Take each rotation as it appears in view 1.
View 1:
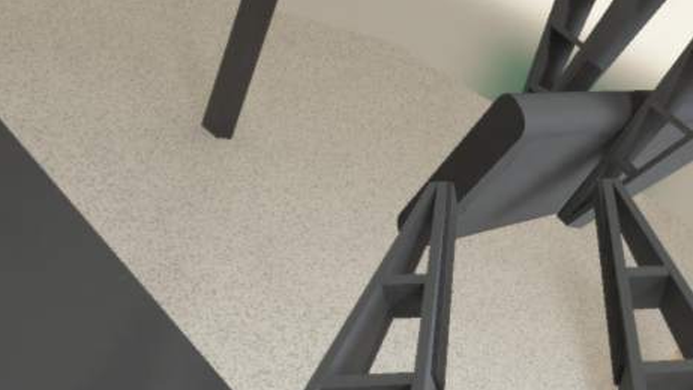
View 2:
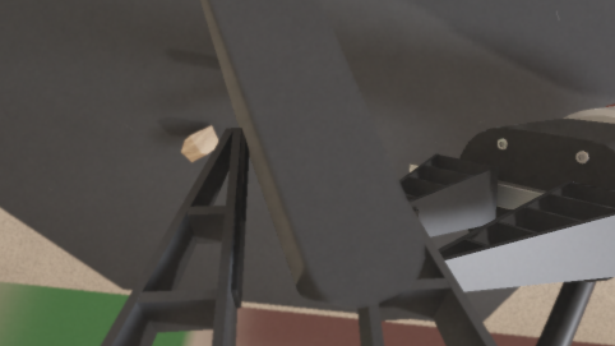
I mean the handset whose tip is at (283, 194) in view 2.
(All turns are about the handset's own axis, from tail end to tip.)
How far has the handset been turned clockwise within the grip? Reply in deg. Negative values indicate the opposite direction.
19
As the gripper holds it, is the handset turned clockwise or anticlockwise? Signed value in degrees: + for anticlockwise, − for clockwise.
-19
